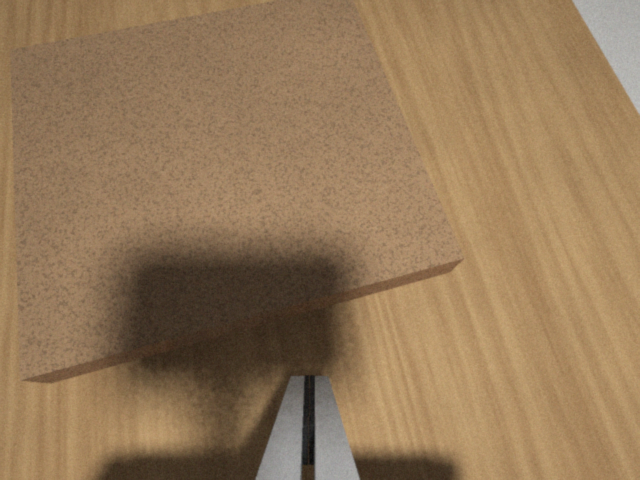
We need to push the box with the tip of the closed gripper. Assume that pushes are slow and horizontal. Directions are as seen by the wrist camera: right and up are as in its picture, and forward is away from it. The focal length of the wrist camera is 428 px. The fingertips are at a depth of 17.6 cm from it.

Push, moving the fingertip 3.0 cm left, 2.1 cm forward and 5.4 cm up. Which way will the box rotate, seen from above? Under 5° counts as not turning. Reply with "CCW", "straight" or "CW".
straight
